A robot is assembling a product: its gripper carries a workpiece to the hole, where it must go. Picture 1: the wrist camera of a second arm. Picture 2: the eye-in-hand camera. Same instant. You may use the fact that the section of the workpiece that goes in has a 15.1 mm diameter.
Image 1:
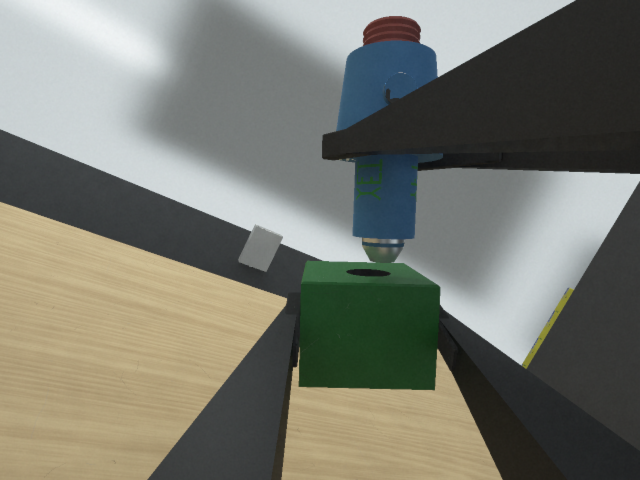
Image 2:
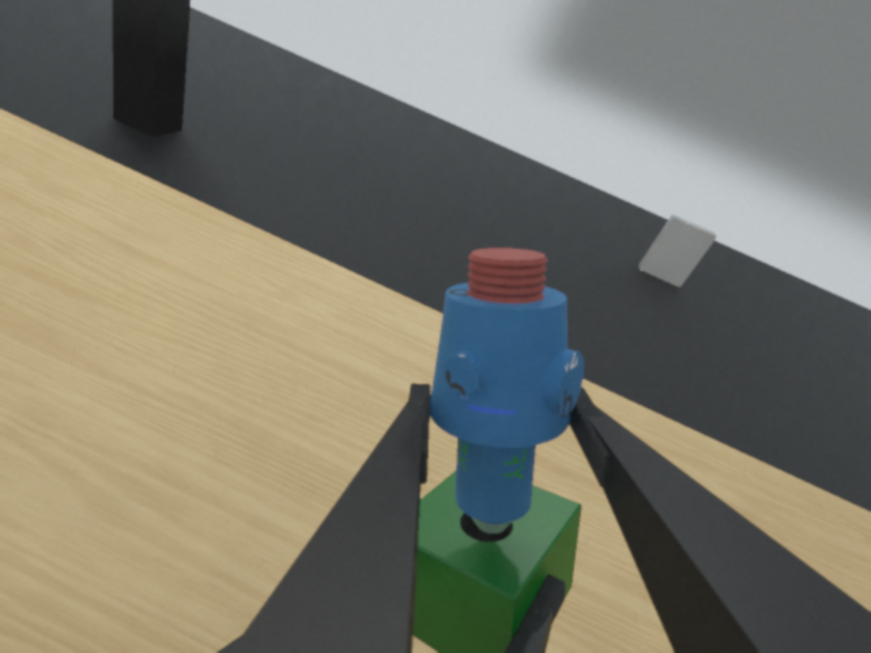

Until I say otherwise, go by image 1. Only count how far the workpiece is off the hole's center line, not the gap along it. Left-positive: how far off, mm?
-4.9 mm
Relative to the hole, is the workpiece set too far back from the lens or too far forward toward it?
Too far forward toward the lens, 4.1 mm.
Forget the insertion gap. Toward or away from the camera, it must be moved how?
Away from the camera
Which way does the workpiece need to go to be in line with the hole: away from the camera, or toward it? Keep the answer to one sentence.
It needs to go away from the camera.
